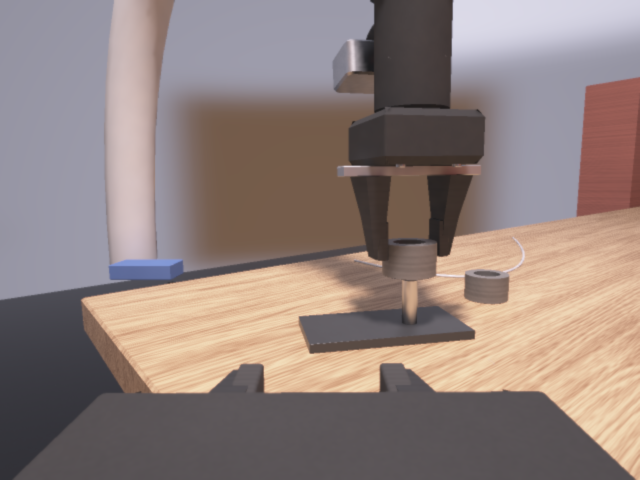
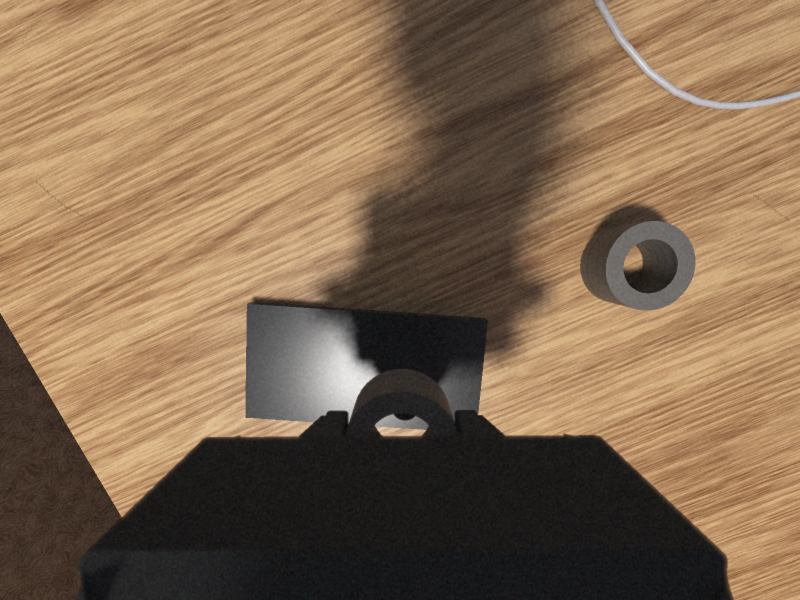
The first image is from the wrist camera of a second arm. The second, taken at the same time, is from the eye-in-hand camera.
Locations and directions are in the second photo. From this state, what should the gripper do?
It's lined up and straight, so guide it straight on.
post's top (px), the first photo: [409, 279]
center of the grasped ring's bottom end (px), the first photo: [408, 273]
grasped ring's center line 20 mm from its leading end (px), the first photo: [409, 242]
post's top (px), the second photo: [405, 407]
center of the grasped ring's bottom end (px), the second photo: [401, 415]
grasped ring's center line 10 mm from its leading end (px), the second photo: [401, 429]
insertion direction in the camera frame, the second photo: [0.00, -0.14, 0.99]
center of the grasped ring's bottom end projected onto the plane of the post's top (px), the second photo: [401, 410]
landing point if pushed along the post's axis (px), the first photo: [408, 280]
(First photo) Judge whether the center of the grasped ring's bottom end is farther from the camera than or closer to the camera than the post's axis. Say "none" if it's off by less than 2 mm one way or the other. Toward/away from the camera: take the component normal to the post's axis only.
none
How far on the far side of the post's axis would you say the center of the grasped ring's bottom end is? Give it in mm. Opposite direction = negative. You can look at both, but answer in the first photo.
-1.3
